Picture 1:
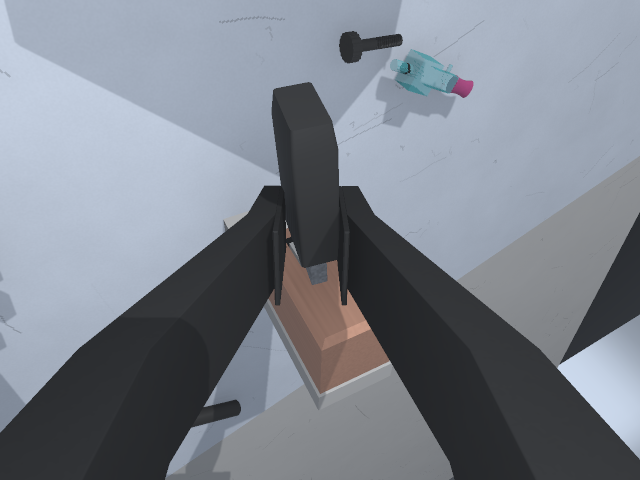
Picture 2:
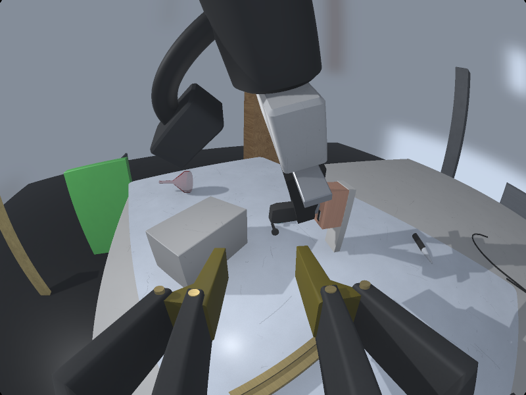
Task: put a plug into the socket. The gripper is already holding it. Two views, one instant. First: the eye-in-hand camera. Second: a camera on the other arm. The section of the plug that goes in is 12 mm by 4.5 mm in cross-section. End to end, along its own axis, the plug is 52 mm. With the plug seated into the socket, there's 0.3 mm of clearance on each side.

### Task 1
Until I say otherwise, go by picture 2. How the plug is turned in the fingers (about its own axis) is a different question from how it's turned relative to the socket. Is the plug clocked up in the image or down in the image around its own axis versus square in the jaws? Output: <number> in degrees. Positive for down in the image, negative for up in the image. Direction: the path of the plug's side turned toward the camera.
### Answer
-16
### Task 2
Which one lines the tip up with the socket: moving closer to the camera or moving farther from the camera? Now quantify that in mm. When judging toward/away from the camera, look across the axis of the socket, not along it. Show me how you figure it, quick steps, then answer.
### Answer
Picture 2: tip at [318, 207], socket at [318, 215]
Picture 1: tip at [313, 267], socket at [300, 250]
Let g be the gap along the axis, d the offset away from picture 2's camera, and s the offset downward in picture 2
s ≈ -8.1 mm
In picture 2 it looks 0.0 mm out along the axis: 0.89 g + 0.45 d + 0.01 s = 0.0
In picture 1 it looks 3.6 mm across the axis (right is positive): 0.54 d - 0.84 s = 3.6
Solving: g = 3.1 mm, d = -5.9 mm
Answer: 5.9 mm farther
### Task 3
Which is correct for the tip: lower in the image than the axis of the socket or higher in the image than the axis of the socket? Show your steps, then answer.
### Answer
Tip at [318, 207], socket at [318, 215]
Gap along the axis ≈ 3.1 mm
Pushed straight in, it lands at [320, 207]
Its miss has a component of 7.7 px up in the image
Scale that way ≈ 0.95 px/mm
Offset = 7.7 / 0.95 = 8.1 mm
Answer: Higher
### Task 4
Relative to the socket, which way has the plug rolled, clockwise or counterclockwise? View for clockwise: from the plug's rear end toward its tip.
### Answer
Clockwise
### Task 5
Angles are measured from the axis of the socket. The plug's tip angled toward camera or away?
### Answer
away
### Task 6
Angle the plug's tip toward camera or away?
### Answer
toward
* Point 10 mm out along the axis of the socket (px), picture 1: [300, 226]
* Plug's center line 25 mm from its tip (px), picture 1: [308, 202]
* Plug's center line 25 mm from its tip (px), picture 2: [296, 210]
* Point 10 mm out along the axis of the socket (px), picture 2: [310, 216]
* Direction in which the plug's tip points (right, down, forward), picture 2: [0.96, -0.10, 0.26]
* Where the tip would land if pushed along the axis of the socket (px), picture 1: [313, 274]
